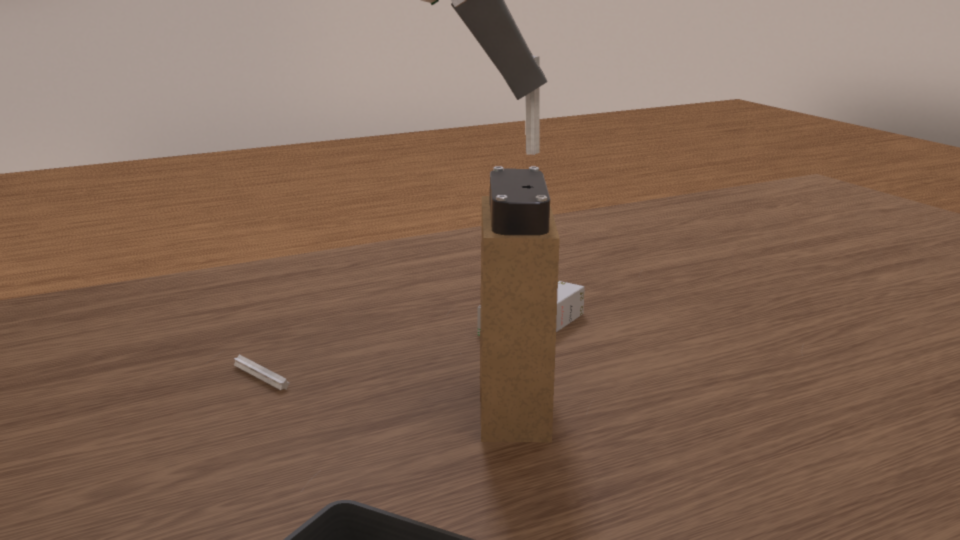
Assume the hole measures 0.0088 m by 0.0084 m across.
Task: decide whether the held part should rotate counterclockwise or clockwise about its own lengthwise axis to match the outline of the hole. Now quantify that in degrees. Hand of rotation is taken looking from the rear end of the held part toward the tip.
Can't tell exactly from this view: probably between 11.0° clockwise and 23.0° counterclockwise. I'd look again from closer, or from another side.
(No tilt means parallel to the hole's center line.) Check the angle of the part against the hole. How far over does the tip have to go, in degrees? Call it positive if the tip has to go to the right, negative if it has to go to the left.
-1.8°
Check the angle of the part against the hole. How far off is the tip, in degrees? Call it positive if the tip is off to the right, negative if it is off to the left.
+1.8°
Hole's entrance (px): [527, 187]
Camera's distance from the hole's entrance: 60.8 cm
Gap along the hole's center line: 22 mm
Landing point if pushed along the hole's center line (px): [531, 189]
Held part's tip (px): [532, 153]
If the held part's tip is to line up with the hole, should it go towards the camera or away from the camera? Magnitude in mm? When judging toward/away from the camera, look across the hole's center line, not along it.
Unclear from this view: somewhere between 3 mm away and 14 mm away. A closer look or another angle would help.
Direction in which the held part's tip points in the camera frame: [0.02, 0.93, 0.36]
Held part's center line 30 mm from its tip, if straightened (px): [533, 101]
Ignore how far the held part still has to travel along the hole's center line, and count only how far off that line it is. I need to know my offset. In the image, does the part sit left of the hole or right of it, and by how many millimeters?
Right of it, 2 mm
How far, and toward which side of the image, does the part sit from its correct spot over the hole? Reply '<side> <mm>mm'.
right 2mm
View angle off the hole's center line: 75.5°
